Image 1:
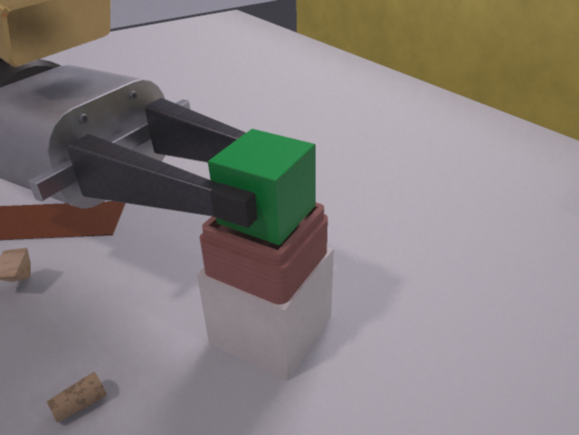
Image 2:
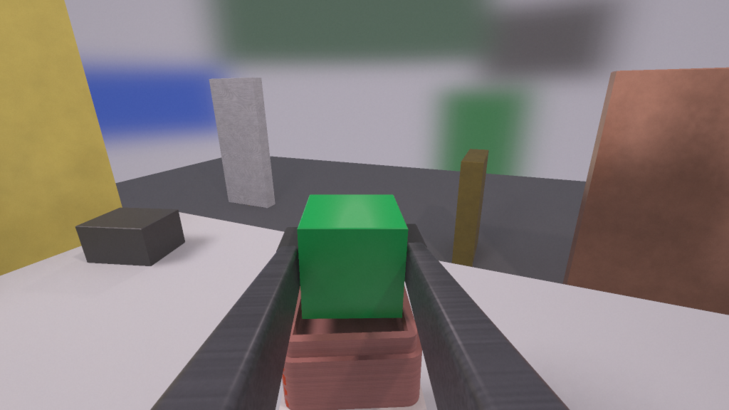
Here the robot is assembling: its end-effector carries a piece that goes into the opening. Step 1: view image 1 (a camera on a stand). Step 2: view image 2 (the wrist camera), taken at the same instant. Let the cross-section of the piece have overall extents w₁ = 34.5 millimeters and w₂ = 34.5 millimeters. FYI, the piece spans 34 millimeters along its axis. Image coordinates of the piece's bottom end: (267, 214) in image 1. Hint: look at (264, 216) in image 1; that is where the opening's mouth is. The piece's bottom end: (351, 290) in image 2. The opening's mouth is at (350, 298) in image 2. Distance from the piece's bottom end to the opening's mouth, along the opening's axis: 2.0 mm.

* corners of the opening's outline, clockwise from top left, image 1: (208, 225), (253, 187), (318, 206), (277, 250)
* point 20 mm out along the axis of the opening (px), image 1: (262, 180)
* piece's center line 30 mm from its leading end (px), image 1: (263, 160)
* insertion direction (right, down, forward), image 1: [0.02, 0.81, 0.58]
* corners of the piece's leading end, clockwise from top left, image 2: (312, 267), (389, 267), (402, 318), (302, 319)
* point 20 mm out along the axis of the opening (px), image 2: (348, 252)
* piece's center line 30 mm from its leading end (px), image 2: (352, 220)
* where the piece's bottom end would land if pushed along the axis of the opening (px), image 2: (351, 294)
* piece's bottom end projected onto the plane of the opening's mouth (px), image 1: (267, 218)
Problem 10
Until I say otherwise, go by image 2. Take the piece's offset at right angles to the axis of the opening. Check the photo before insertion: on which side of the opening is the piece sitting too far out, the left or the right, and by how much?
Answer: The right, 0.7 mm
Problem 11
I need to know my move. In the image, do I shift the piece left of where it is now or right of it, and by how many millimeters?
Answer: Left of it, 0.7 mm
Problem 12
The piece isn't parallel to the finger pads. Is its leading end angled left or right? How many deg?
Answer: left, 2 degrees
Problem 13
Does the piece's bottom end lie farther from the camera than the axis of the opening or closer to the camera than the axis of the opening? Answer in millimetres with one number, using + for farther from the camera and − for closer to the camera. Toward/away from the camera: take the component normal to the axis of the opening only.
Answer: 2.3
